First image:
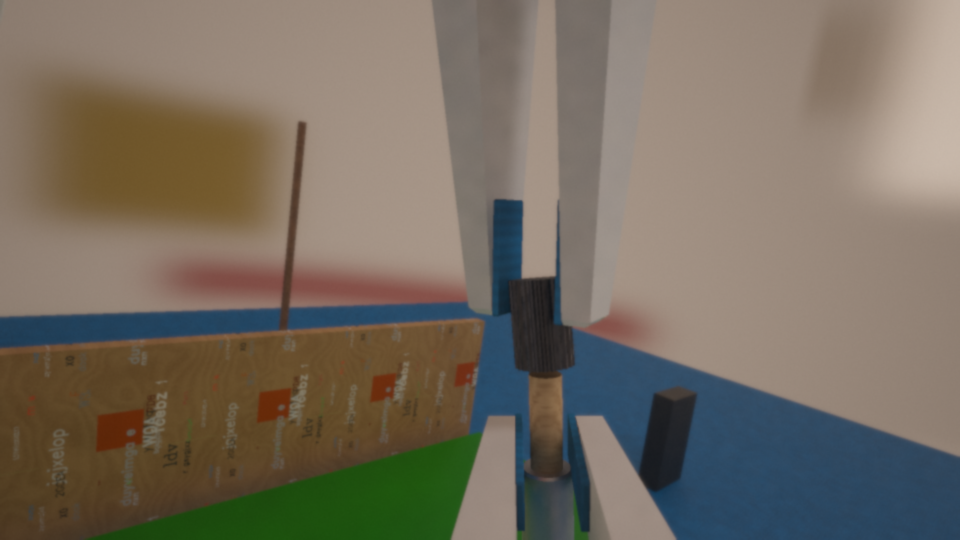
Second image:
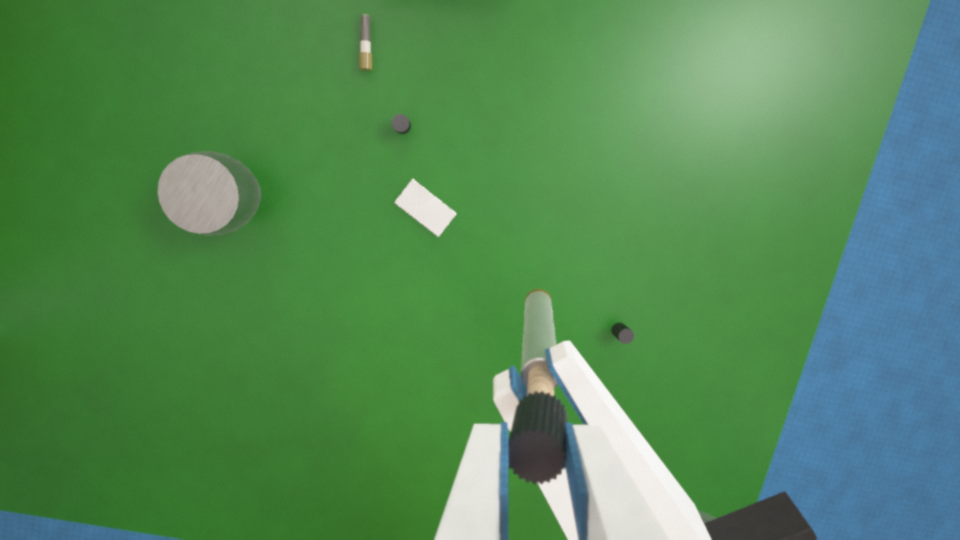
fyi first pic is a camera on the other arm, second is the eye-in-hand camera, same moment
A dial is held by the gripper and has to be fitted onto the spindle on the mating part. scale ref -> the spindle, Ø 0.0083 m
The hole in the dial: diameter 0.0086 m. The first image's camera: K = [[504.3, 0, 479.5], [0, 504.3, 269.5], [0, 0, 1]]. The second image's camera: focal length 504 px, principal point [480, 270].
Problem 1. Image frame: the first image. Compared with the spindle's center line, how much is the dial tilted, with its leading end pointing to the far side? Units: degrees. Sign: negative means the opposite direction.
-3

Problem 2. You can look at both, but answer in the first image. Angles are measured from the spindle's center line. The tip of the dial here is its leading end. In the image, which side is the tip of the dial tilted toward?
Right

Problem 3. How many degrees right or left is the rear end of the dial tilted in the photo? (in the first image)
4° left.

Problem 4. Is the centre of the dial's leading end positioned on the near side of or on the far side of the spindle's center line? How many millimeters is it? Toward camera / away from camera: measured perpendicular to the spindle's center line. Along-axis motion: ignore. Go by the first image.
0.0 mm
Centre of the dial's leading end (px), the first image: [544, 365]
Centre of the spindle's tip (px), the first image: [545, 374]
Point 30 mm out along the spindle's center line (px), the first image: [543, 254]
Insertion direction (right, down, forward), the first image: [0.03, 1.00, 0.07]
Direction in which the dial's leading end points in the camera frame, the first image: [0.08, 1.00, 0.02]
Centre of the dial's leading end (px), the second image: [541, 414]
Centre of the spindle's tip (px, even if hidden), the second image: [541, 411]
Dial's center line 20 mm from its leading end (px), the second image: [536, 453]
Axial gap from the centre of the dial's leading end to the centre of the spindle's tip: 2.2 mm
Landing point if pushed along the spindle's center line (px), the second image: [541, 411]
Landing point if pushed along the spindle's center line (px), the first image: [545, 373]
